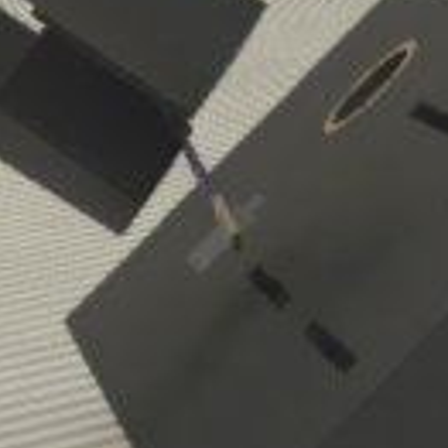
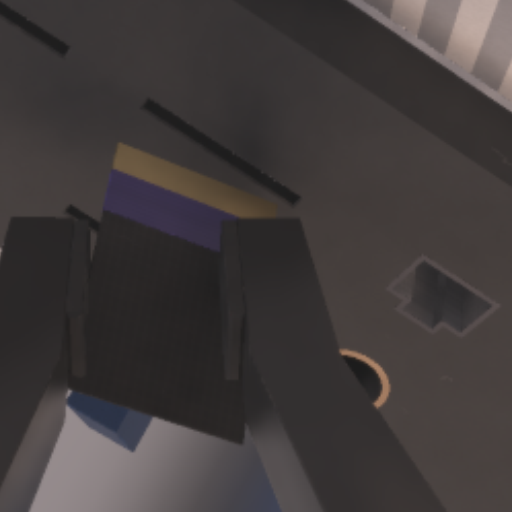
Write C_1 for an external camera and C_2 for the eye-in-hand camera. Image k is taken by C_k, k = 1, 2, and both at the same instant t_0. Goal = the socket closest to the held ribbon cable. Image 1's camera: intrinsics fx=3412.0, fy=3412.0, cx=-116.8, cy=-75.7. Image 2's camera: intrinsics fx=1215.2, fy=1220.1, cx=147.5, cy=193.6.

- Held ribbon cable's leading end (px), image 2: x=198, y=175
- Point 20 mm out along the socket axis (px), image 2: x=187, y=245
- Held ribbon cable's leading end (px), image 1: x=237, y=242
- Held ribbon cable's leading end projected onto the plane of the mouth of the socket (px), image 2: x=207, y=151
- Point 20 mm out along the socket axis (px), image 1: x=126, y=147
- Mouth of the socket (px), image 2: x=221, y=153
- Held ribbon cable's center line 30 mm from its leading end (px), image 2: x=160, y=386
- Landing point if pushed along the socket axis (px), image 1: x=276, y=281
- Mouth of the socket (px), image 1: x=267, y=286
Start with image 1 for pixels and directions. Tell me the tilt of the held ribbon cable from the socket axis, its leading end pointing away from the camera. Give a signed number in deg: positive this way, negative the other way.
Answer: -15
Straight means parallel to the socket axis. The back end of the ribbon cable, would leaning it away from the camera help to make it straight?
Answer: No
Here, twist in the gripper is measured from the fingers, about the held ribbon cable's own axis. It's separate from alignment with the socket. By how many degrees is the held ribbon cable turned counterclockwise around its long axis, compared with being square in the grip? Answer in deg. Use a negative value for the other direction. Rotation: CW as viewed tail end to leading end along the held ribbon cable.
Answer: -25
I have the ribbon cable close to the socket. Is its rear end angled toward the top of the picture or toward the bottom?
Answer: Top
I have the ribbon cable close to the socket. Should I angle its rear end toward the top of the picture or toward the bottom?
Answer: Bottom
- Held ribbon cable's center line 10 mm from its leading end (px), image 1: x=190, y=154
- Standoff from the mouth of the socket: 6 mm
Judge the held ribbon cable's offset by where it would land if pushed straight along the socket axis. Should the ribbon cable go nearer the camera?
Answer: No
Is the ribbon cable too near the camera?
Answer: Yes
